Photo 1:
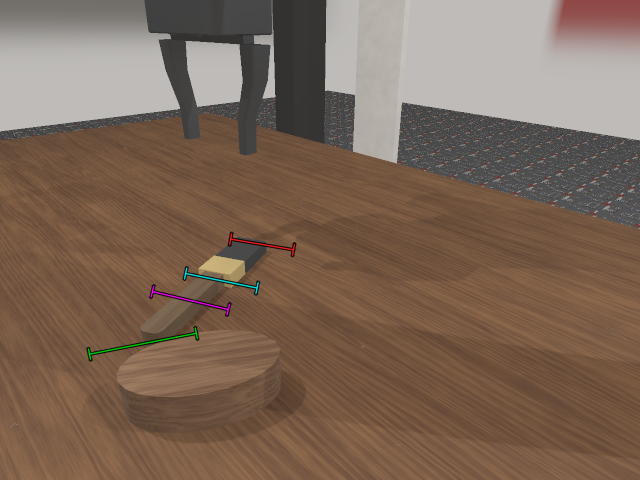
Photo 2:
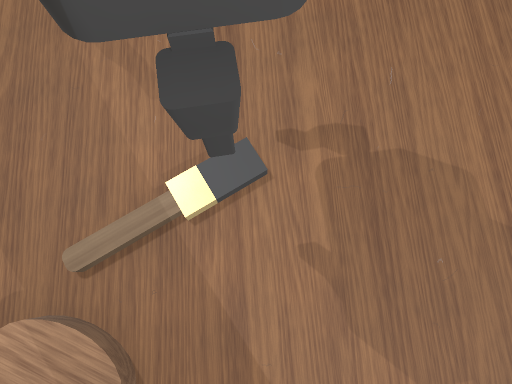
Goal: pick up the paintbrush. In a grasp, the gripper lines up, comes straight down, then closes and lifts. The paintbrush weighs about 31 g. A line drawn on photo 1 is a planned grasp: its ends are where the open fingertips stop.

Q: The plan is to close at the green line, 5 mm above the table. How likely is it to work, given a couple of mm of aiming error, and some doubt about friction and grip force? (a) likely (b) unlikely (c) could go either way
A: b
